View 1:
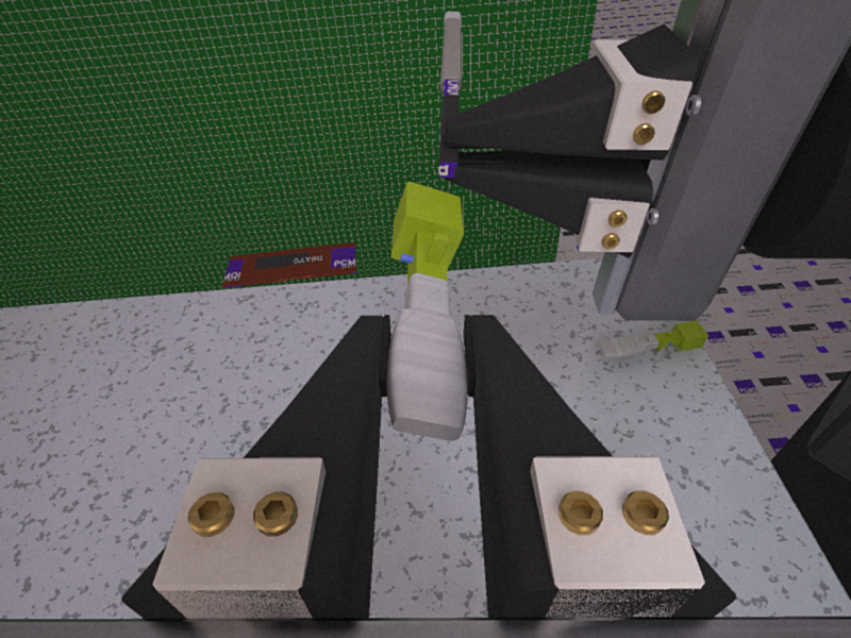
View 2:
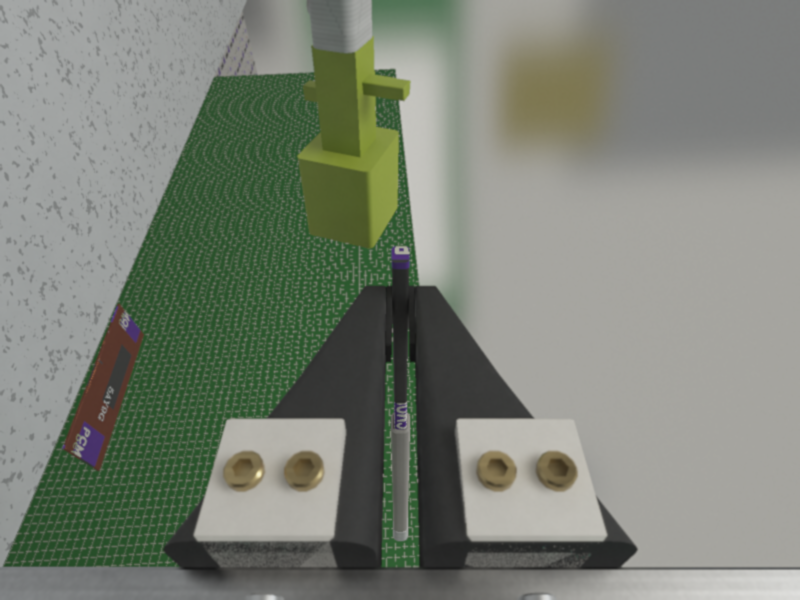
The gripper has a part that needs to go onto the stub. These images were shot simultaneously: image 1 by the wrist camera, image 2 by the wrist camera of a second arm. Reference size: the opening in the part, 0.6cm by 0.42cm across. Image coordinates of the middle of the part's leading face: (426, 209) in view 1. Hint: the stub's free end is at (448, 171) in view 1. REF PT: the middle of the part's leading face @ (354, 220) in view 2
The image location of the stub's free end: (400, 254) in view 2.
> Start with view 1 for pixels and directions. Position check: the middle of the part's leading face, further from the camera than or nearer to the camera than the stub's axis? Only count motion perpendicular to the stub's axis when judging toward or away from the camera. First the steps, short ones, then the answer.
View 1: leading end at (426, 209), stub at (448, 171)
View 2: leading end at (354, 220), stub at (400, 254)
Let g be the gap along the axis, d the offset away from view 1's camera, and s the offset to the right in view 1
s ≈ -5.6 mm
In view 1 it looks 10.7 mm out along the axis: 0.48 g + 0.88 d + 0.03 s = 10.7
In view 2 it looks 7.3 mm out along the axis: 0.79 g + 0.02 d - 0.61 s = 7.3
Solving: g = 4.7 mm, d = 9.8 mm
Answer: Further

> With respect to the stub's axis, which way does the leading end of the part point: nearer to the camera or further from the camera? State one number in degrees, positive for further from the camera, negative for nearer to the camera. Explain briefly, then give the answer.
If it were straight, the part would be seen about 33° from end-on
It's seen about 32° from end-on
Its back end leans 33 - 32 = 1° nearer to the camera, so its leading end points further from the camera
Answer: +1

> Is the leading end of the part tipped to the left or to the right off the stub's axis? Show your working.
Leading end at (426, 209)
50 mm back along its center line: (427, 331)
If it were straight, that would be at (416, 334)
The difference has a component of 10.4 px to the right
At about 4.53 px/mm, that's 10.4 / 4.53 = 2.3 mm
Its back end leans asin(2.3 / 50) = 3° that way, so its leading end points to the left
Answer: Left

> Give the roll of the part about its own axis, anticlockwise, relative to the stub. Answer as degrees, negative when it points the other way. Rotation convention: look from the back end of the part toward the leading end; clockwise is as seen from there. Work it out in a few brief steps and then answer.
Across its leading end, its midline runs from (400, 201) to (452, 217)
Matched to the stub, that would run from (398, 209) to (454, 209)
So it's rolled about 19° clockwise
Answer: -19

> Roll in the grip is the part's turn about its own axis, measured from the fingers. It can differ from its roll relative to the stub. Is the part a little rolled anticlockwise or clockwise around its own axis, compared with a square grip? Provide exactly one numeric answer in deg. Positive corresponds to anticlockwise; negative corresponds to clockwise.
-19
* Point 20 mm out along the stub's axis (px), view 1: (447, 210)
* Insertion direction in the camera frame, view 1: [0.04, -0.71, 0.70]
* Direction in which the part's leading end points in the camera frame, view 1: [0.00, -0.70, 0.71]
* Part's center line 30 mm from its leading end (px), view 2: (345, 74)
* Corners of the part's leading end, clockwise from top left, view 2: (339, 193), (398, 206), (372, 250), (307, 234)
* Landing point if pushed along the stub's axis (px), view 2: (356, 237)
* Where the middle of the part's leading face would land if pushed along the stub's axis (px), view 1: (427, 201)
